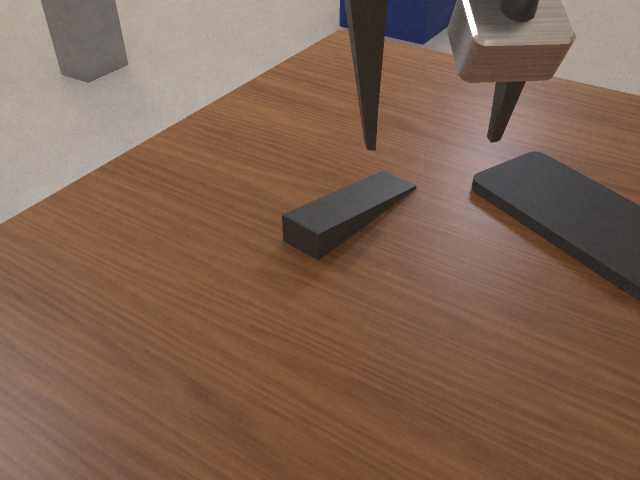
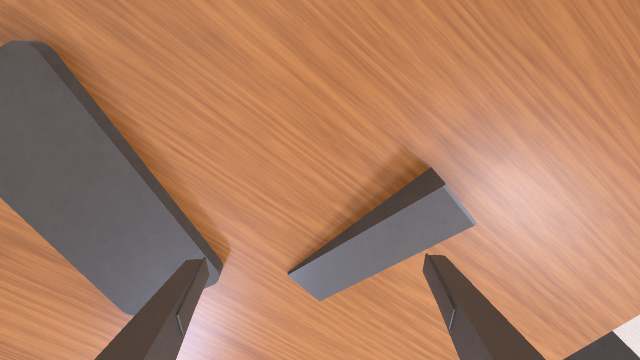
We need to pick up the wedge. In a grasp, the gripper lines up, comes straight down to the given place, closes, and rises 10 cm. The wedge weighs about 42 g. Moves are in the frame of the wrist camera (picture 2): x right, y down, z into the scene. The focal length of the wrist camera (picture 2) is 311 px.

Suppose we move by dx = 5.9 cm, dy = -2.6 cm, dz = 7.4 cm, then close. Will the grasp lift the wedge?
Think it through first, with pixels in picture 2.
Open fingertips: (362, 180) and (485, 179)
Their height above the table: 0.8 cm
Way in: clear.
The fingers overlap it by 1.5 cm from their tips.
They meet a corner or a slope.
That's too steep for friction to hold.
Answer: No.

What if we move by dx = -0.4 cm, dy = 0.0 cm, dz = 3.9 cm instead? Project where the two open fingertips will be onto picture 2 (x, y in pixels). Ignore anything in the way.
(230, 241) and (385, 238)
